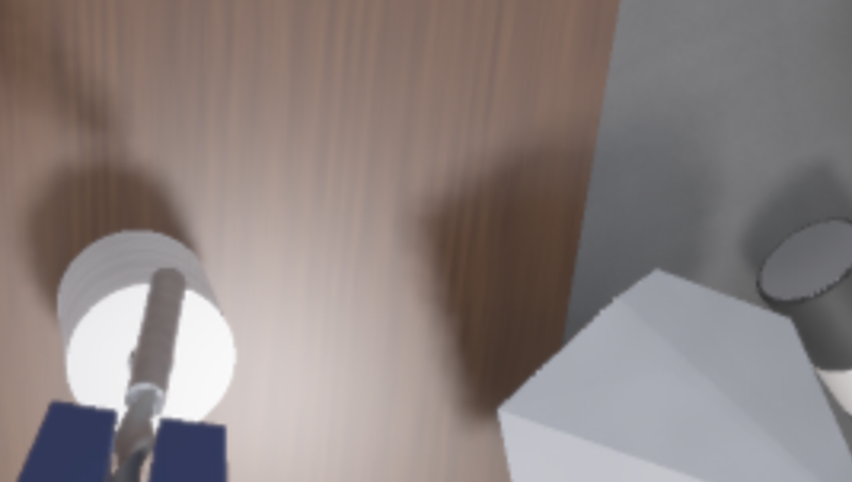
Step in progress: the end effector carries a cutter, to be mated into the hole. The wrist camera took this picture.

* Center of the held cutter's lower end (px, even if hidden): (168, 282)
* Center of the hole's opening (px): (151, 362)
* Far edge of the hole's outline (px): (157, 381)
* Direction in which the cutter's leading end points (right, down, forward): [0.08, -0.61, 0.79]
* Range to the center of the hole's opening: 16.6 cm
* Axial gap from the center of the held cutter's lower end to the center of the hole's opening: 2.8 mm
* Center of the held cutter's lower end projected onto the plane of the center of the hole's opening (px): (165, 272)
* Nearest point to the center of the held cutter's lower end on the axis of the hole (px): (154, 373)
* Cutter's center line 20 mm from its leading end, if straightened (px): (195, 362)
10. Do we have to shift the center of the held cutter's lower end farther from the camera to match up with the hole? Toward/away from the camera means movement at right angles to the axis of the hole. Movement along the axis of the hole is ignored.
Yes
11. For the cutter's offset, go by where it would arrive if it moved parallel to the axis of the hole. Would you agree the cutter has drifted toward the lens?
Yes
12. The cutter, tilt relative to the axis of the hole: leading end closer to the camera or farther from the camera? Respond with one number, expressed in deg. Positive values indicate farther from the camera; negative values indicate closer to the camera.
-1
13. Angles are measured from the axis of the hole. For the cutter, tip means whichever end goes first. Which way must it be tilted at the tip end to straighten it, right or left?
left
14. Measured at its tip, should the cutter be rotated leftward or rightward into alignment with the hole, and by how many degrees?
Leftward, 14°
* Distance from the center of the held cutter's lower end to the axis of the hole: 11.1 mm
